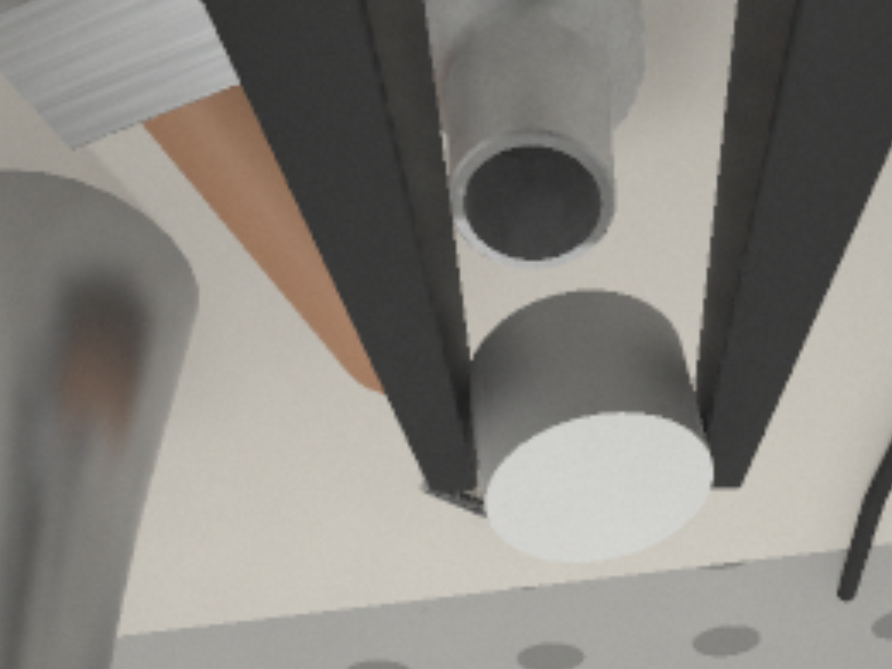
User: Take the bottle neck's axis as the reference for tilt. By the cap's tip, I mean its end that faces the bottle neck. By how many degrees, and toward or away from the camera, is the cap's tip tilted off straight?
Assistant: 4 degrees, away from the camera.
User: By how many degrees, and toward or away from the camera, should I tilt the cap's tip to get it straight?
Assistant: 4 degrees, toward the camera.
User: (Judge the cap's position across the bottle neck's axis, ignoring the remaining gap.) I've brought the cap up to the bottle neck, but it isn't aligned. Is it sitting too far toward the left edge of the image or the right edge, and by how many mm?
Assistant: The right edge, 4.3 mm
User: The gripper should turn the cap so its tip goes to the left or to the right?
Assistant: So the tip goes to the right.
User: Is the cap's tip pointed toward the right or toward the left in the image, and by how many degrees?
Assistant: Toward the left, 7°
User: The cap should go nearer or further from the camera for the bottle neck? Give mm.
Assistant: Nearer, 5.3 mm.
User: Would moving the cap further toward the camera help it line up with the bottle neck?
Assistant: Yes
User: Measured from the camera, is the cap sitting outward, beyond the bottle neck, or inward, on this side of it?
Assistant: Outward
